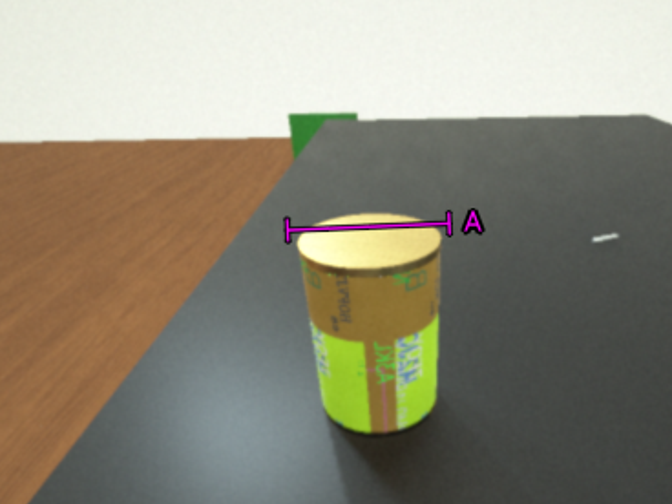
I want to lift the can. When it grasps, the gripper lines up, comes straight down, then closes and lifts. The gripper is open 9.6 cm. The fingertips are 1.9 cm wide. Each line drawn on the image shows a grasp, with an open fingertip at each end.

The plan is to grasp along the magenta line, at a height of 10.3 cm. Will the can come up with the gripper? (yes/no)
no
